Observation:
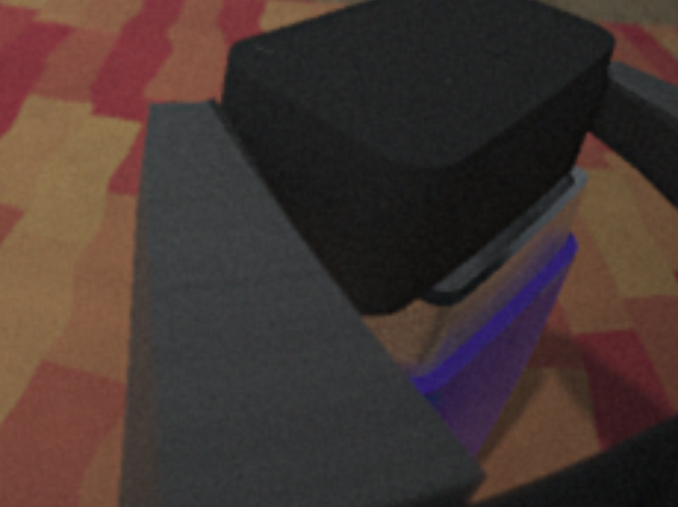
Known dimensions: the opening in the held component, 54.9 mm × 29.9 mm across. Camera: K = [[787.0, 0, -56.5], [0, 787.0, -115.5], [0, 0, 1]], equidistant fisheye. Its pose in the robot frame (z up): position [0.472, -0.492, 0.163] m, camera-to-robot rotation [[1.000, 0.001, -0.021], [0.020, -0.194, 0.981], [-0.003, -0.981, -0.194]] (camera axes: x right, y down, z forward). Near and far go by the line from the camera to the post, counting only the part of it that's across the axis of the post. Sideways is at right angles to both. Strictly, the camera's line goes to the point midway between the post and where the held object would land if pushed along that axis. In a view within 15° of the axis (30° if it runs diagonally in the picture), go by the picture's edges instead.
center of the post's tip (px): (463, 199)
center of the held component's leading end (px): (411, 176)
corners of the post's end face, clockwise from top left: (294, 220), (471, 120), (595, 174), (445, 315)
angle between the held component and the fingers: 88 degrees
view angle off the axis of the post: 60 degrees
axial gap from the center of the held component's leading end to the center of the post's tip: 11 mm
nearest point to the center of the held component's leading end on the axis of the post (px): (480, 139)
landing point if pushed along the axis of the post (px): (393, 240)
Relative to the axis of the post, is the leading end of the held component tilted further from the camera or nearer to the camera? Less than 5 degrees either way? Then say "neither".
neither
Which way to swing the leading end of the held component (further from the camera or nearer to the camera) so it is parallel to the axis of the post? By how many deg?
nearer, 2 degrees
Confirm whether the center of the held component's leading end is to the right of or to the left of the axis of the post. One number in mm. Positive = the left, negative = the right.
9
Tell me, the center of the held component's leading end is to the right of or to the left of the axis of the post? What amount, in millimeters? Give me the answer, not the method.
left, 9 mm
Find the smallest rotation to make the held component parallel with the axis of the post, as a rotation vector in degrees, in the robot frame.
[-3, 0, 0]
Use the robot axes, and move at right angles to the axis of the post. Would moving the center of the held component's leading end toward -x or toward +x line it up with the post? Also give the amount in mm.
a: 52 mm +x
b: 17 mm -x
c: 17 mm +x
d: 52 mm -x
c
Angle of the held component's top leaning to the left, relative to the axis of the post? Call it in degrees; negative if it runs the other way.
-2
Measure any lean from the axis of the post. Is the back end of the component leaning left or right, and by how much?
Right, 2°
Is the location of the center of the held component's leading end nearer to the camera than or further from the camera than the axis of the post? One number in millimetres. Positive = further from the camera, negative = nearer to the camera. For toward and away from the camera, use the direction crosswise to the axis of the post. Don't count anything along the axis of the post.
-16
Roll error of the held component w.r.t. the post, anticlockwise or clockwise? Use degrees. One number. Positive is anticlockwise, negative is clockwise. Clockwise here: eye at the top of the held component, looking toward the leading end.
-1
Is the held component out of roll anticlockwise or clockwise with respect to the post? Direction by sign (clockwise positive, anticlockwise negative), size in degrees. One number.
1
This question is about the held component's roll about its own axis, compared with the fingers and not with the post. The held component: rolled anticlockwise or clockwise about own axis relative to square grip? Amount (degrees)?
anticlockwise, 24 degrees
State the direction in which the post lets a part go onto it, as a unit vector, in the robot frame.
[0.00, 0.00, -1.00]
